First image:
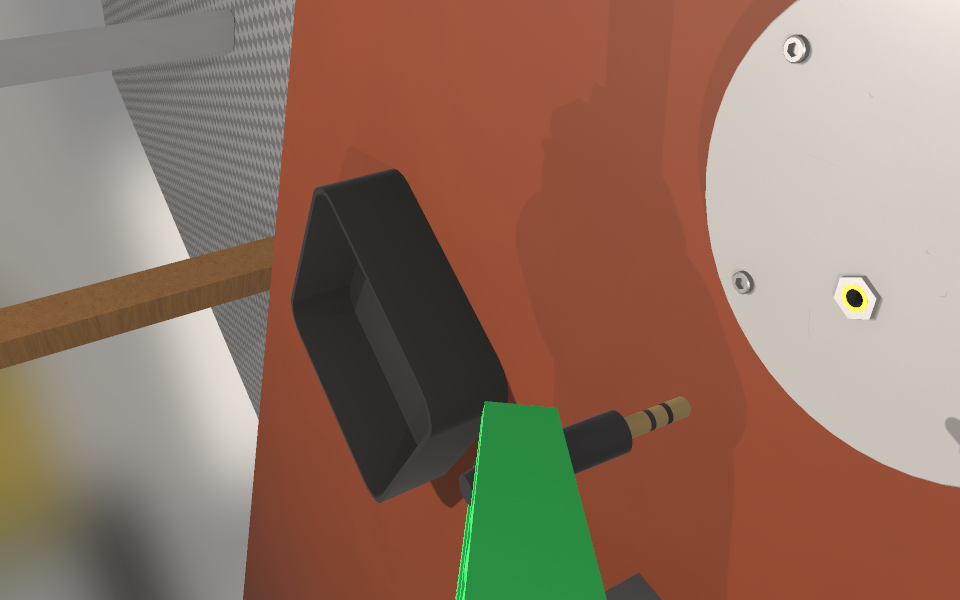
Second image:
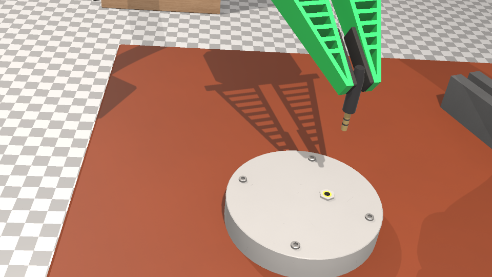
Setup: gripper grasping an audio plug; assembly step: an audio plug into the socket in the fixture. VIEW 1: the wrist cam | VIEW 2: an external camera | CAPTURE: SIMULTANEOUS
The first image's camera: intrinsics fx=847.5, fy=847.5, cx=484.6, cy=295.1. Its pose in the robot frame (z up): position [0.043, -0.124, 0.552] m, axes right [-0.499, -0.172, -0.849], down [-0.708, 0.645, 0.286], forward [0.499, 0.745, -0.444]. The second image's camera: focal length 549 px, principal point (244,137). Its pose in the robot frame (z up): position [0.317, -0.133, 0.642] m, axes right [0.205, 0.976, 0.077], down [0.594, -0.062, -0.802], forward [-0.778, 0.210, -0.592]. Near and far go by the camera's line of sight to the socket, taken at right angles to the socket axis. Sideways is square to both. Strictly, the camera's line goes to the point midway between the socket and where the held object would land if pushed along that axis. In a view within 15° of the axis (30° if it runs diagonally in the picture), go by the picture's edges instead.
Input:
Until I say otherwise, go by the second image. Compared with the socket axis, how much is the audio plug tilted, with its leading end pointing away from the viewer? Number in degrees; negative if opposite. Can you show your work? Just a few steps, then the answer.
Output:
If it were straight, the audio plug would be seen about 56° from end-on
It's seen about 53° from end-on
Its tail end leans 56 - 53 = 3° toward the viewer, so its leading end points away from the viewer
So: 3

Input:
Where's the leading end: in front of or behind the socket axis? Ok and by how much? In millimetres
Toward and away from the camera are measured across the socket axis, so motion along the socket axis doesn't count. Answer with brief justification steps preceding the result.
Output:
The second image: leading end at (343,129), socket at (327,193)
The first image: leading end at (686,405), socket at (854,298)
Let g be the gap along the axis, d the offset away from the second image's camera, and s the offset to the right in the second image
s ≈ 1.2 mm
In the second image it looks 37.3 mm out along the axis: 0.76 g + 0.65 d = 37.3
In the first image it looks 5.0 mm across the axis (down is positive): 1.0 d - 0.08 s = 5.0
Solving: g = 44.7 mm, d = 5.1 mm
So: 5.1 mm behind

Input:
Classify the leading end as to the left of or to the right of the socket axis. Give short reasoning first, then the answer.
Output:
Leading end at (343,129), socket at (327,193)
Gap along the axis ≈ 44.8 mm
Pushed straight in, it lands at (330,189)
Its miss has a component of 2.0 px to the right
Scale that way ≈ 1.66 px/mm
Offset = 2.0 / 1.66 = 1.2 mm
So: Right

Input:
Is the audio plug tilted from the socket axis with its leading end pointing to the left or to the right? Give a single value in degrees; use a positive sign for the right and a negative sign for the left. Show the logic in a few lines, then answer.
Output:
Leading end at (343,129)
30 mm back along its center line: (355,85)
If it were straight, that would be at (353,84)
The difference has a component of 1.6 px to the right
At about 1.91 px/mm, that's 1.6 / 1.91 = 0.8 mm
Its tail end leans asin(0.8 / 30) = 2° that way, so its leading end points to the left
So: -2
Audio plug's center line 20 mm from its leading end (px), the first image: (587,443)
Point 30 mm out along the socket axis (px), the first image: (741,347)
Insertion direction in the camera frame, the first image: [0.85, -0.29, 0.44]
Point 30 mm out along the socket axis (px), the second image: (335,155)
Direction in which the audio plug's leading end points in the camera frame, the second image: [-0.09, 0.77, 0.63]
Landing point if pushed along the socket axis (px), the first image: (860,324)

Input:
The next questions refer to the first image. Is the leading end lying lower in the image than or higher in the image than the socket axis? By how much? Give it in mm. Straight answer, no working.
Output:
5.0 mm lower

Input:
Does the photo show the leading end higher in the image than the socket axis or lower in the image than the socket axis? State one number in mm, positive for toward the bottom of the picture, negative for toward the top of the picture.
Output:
5.0
